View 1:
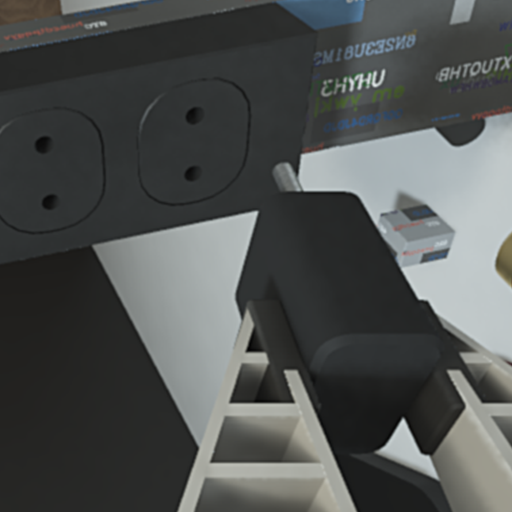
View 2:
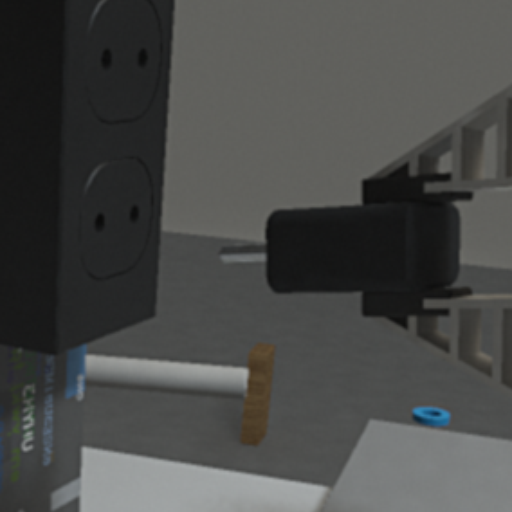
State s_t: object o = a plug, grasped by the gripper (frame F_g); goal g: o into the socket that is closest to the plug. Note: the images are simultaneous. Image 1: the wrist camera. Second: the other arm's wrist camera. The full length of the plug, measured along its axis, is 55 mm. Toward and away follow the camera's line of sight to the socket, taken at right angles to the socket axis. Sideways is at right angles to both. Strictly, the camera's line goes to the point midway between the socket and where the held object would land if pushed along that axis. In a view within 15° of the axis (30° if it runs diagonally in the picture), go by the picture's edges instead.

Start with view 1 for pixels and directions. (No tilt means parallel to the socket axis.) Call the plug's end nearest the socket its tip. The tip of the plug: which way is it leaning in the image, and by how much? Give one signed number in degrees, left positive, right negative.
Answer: -10.9°

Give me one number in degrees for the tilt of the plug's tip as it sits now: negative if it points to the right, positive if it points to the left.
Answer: -10.9°

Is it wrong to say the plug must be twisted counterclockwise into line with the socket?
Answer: No

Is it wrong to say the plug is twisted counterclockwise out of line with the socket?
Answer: Yes

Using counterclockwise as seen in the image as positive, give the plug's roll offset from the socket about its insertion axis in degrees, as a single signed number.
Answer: -6.4

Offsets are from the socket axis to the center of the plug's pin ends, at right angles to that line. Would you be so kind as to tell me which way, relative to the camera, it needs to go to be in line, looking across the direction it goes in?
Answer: Away from the camera

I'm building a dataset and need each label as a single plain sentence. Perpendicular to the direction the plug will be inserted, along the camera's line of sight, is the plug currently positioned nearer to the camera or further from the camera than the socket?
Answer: It is positioned nearer to the camera.

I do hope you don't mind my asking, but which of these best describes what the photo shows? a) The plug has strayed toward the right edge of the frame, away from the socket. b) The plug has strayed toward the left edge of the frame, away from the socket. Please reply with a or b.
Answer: a

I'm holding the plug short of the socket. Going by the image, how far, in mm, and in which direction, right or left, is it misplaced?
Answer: 6.7 mm, right

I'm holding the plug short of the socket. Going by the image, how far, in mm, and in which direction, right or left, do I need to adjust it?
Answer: 6.7 mm, left
